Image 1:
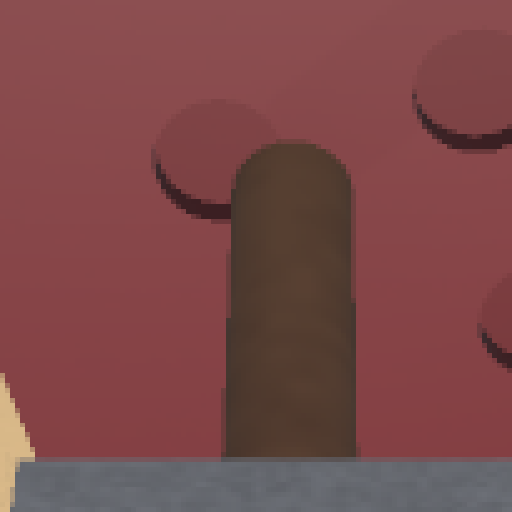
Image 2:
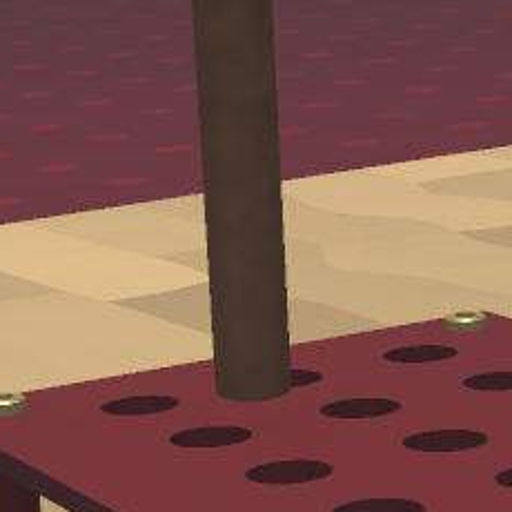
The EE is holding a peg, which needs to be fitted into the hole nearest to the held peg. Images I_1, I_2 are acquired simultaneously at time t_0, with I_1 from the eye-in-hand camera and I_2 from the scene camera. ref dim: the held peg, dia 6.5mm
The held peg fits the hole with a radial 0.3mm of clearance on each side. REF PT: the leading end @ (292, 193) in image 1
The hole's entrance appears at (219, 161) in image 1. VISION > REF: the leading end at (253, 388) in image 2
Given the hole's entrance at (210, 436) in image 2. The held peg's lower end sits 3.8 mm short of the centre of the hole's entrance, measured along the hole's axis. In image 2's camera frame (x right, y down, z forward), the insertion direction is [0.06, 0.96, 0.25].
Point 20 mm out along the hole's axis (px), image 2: (193, 205)

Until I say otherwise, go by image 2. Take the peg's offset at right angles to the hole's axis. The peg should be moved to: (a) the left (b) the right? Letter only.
a
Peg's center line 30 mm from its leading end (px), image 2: (234, 43)
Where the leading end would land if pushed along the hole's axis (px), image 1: (292, 161)
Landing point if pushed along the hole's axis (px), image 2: (256, 431)
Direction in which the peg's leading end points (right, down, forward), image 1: [0.00, -0.70, 0.71]
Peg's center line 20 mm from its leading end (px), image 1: (290, 420)

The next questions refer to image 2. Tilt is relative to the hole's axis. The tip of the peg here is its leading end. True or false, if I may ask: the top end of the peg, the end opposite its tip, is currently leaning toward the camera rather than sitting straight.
True
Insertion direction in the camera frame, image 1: [-0.01, -0.61, 0.79]
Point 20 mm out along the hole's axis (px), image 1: (211, 338)

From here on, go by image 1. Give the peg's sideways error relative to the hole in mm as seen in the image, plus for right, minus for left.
+4.0 mm

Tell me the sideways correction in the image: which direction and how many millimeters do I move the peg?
Left, 4.0 mm
